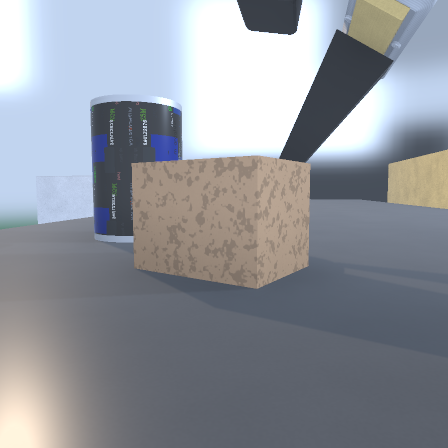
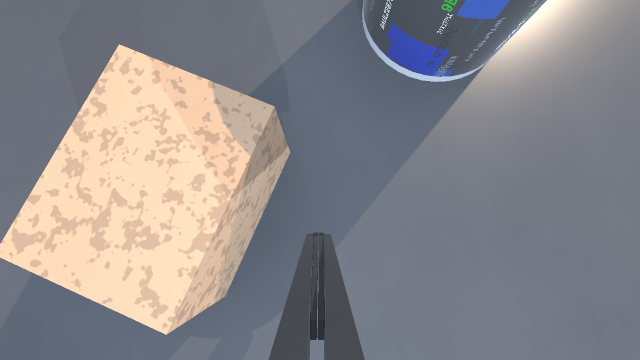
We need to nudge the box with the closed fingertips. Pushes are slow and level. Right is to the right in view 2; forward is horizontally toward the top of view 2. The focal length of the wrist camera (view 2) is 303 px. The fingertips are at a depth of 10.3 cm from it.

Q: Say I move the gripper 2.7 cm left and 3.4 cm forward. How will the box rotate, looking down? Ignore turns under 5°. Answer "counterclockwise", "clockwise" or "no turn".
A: counterclockwise

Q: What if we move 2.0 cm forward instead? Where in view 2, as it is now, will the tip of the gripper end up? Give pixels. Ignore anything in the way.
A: [318, 182]
